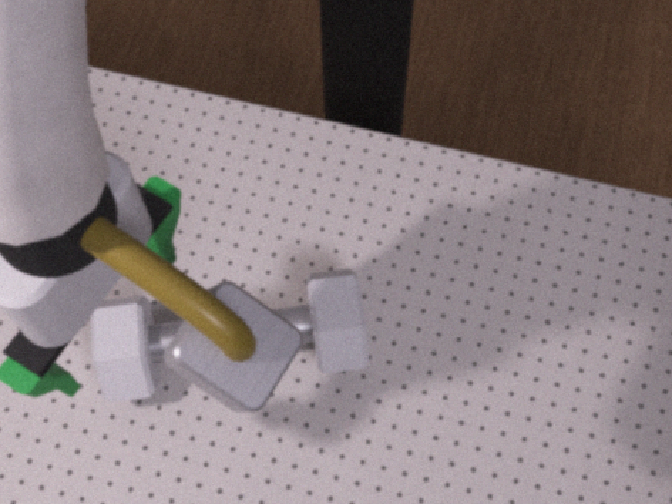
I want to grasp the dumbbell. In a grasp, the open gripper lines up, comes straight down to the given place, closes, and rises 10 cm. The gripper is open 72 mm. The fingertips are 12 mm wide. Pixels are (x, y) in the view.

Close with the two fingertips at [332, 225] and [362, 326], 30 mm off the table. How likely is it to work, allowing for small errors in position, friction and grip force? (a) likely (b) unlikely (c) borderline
b
